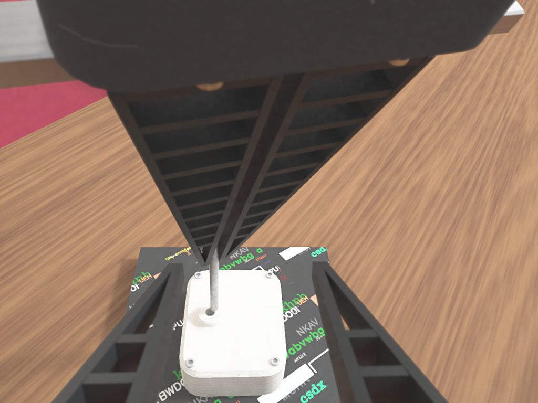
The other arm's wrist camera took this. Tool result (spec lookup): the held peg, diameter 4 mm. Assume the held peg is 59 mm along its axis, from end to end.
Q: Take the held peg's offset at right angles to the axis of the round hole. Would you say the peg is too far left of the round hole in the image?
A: No
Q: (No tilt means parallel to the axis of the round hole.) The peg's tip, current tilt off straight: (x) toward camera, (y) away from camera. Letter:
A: y
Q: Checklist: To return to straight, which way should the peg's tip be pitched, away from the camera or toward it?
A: The tip should be pitched 4° toward the camera.
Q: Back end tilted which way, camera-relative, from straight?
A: Toward the camera.
